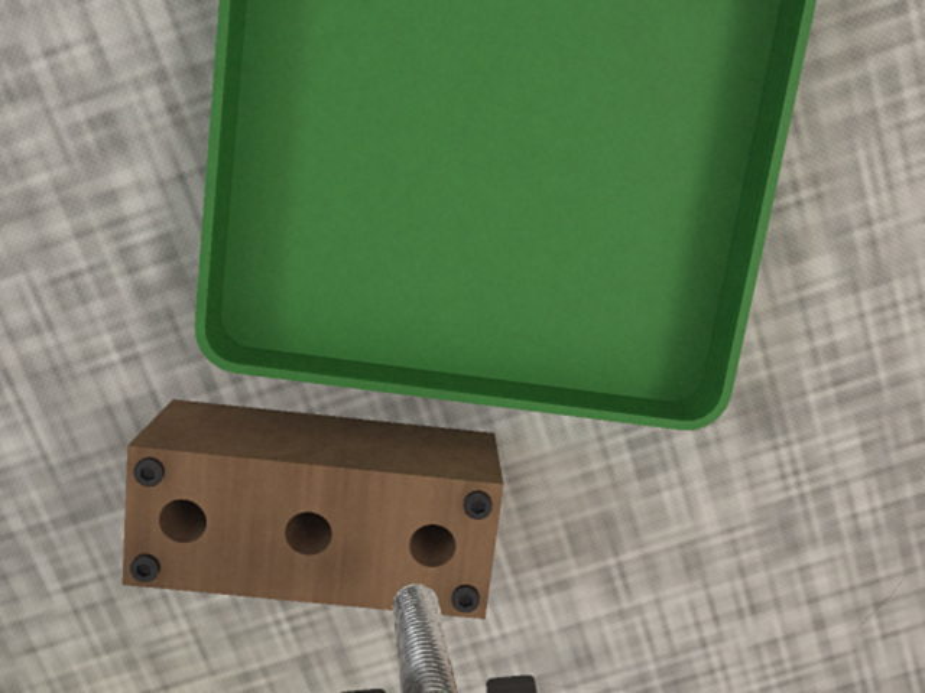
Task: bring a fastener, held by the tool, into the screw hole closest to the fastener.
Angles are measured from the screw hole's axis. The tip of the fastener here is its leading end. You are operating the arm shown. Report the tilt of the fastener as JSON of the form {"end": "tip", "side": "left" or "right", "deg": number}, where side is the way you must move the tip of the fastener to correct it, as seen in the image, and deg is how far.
{"end": "tip", "side": "right", "deg": 5}

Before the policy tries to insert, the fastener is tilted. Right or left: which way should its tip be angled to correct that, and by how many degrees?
Right, 5 degrees

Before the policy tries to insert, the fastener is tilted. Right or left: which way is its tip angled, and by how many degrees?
Left, 5 degrees

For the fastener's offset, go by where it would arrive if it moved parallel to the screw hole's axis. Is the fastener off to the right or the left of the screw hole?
It's off to the left.

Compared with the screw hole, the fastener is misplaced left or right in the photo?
Left

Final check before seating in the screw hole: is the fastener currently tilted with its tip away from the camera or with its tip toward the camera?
It is tilted with its tip 4° away from the camera.

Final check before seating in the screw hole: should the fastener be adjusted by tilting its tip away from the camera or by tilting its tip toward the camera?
It should be adjusted by tilting its tip 4° toward the camera.

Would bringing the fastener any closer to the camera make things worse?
No
